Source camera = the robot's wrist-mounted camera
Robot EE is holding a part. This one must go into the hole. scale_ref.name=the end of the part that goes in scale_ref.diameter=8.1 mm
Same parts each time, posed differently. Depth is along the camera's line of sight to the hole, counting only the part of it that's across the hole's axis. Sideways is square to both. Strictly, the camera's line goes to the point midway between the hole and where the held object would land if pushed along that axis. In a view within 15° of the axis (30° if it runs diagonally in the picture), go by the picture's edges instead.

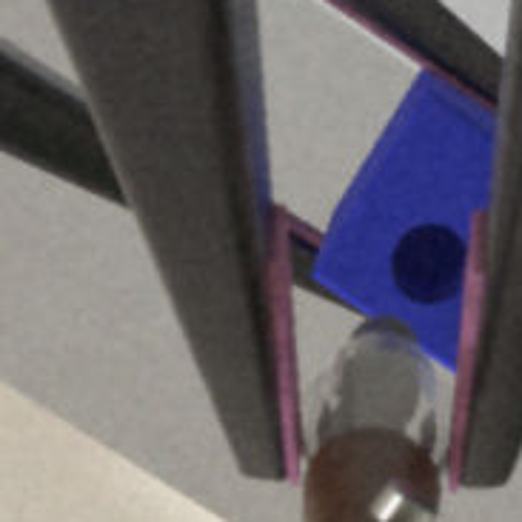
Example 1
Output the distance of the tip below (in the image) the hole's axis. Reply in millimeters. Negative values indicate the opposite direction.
+6.7
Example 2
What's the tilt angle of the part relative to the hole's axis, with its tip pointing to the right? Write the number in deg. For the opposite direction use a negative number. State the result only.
0
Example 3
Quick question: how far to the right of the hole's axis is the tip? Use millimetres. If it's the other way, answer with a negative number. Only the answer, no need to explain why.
-5.0
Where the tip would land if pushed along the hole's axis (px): (386, 323)

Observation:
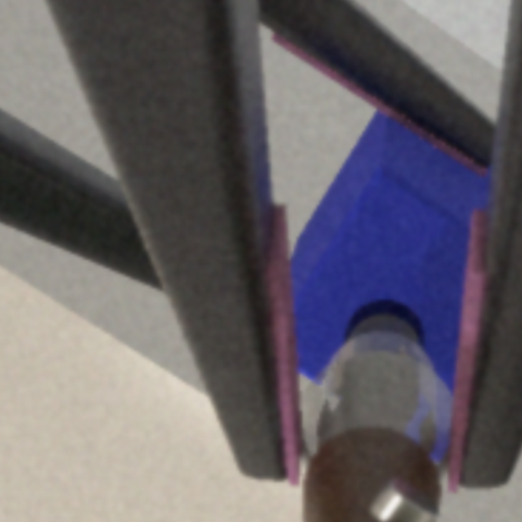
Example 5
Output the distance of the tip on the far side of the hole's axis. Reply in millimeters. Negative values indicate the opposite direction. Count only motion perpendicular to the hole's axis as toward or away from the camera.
0.0
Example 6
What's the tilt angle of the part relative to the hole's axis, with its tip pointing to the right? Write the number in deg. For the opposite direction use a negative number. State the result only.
0
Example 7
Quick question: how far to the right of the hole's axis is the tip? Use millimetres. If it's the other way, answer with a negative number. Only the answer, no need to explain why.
0.0
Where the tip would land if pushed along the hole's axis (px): (384, 340)

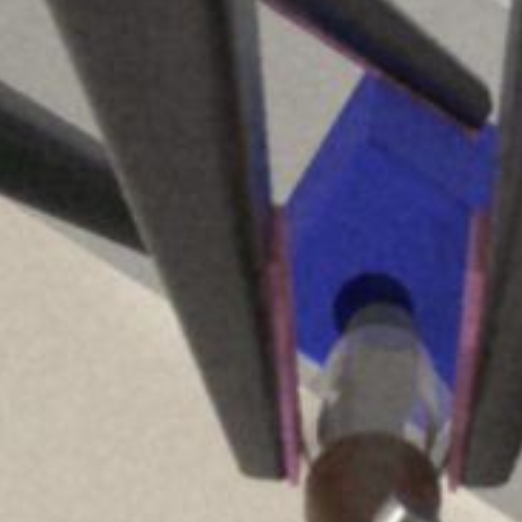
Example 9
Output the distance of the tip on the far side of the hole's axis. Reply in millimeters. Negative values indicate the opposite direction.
+1.4
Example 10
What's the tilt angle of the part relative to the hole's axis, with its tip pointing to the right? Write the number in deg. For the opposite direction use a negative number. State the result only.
-1
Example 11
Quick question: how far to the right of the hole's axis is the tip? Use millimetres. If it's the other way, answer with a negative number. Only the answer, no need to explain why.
+1.2
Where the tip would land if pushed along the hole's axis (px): (382, 326)

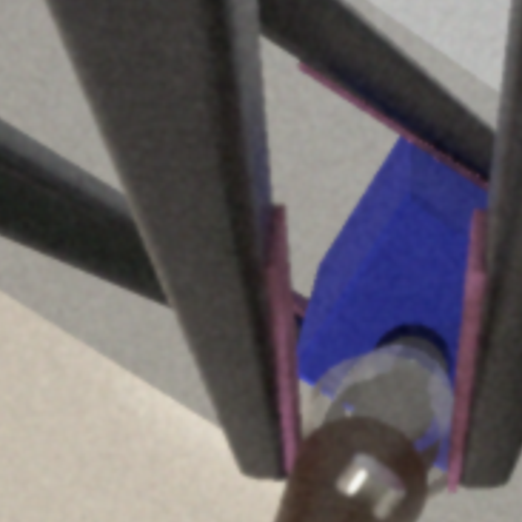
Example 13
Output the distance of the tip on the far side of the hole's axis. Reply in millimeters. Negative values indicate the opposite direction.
-0.1
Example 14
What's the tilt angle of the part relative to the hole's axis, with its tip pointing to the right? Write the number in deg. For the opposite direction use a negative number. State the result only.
+7
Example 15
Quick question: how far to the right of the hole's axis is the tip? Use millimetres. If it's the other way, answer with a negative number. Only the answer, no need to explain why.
+0.2
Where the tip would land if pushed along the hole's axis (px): (413, 362)

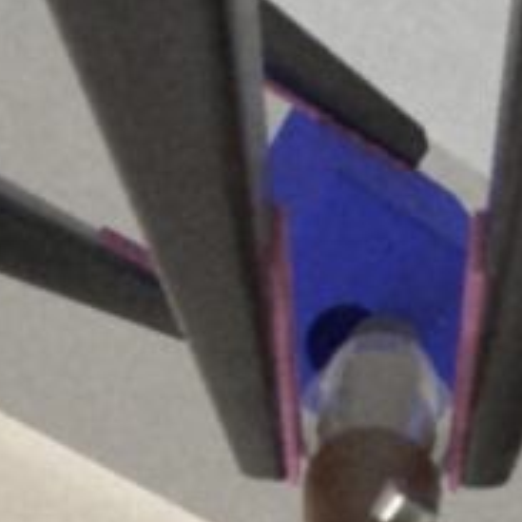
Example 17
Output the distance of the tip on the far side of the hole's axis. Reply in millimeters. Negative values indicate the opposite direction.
+1.5
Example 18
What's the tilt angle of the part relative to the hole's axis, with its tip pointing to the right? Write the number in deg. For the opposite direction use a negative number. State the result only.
+8
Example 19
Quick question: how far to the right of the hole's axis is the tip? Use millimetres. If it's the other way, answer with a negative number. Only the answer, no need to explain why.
+4.0
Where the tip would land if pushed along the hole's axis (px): (383, 344)

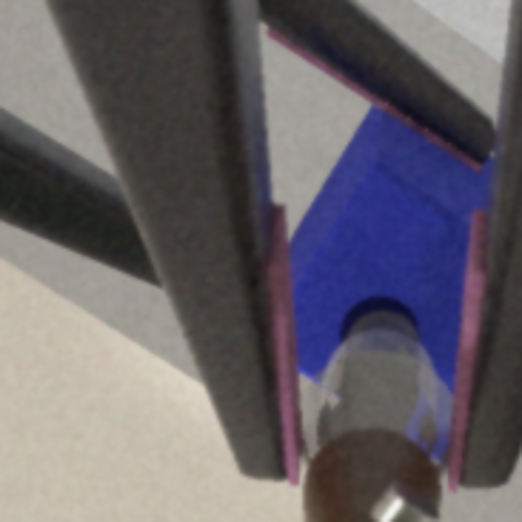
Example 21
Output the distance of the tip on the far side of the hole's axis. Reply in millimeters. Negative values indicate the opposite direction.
-0.1
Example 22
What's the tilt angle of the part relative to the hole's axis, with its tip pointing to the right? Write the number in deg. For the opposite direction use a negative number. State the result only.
0
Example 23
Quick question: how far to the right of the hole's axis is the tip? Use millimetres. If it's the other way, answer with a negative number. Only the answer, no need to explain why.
+0.4
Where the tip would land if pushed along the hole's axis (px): (383, 336)
